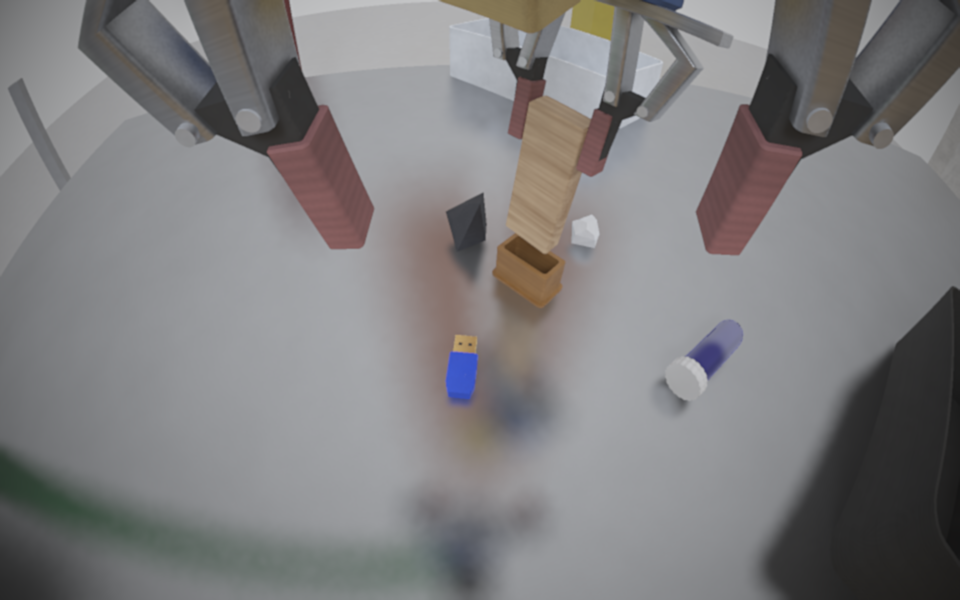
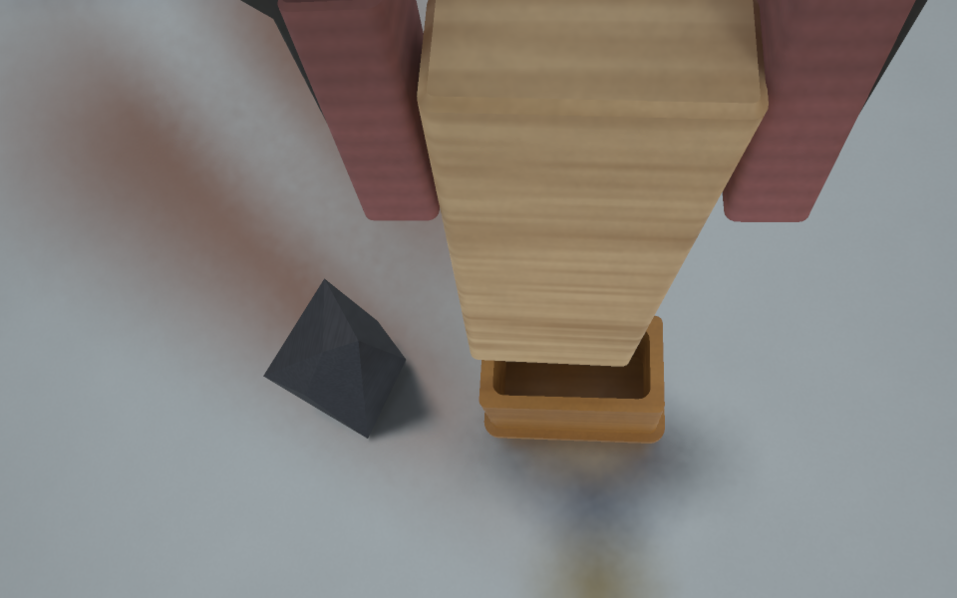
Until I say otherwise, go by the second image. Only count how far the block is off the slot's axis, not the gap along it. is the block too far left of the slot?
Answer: yes

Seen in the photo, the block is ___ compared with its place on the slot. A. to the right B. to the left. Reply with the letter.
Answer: B

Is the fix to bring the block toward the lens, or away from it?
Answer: Toward the lens, 3 mm.

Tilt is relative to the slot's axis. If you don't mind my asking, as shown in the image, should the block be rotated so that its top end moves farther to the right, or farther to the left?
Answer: Its top end should move 6° farther to the left.

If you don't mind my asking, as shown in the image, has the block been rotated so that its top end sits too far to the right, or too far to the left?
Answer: Its top end sits 6° too far to the right.
